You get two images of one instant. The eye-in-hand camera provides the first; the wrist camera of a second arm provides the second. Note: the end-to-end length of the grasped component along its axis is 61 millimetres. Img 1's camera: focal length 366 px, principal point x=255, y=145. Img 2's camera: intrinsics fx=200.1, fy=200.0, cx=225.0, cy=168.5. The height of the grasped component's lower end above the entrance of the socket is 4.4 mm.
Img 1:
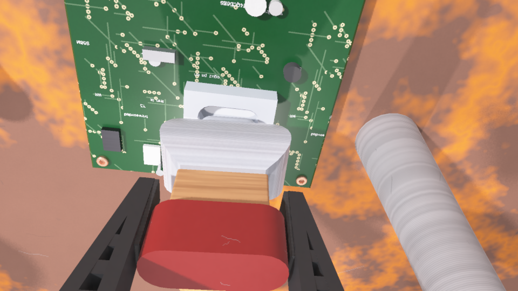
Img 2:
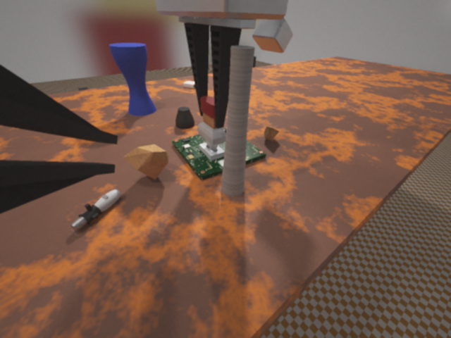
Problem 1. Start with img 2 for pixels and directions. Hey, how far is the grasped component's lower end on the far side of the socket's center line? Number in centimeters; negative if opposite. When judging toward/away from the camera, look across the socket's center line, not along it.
-0.02

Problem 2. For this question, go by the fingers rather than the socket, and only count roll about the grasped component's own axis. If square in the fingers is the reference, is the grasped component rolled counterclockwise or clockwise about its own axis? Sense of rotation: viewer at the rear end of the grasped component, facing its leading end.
Counterclockwise

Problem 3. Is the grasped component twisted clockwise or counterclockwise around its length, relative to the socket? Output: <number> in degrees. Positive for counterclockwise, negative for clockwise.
+3

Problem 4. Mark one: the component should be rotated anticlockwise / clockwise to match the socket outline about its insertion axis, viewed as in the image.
clockwise
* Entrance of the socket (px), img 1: x=228, y=120
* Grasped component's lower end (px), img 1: x=228, y=126
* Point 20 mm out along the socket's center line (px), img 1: x=225, y=152
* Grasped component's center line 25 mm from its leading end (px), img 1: x=223, y=171
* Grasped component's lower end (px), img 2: x=211, y=145
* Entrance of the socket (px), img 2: x=211, y=148
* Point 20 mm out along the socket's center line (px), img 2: x=211, y=135
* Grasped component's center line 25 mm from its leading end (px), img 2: x=211, y=128
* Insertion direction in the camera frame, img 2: [-0.03, 0.79, 0.61]
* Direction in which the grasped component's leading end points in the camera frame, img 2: [-0.03, 0.79, 0.61]
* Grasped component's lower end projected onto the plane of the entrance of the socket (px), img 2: x=211, y=148
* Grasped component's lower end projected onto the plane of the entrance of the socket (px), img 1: x=229, y=120

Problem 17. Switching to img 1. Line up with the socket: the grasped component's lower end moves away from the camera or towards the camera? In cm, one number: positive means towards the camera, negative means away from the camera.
+0.01
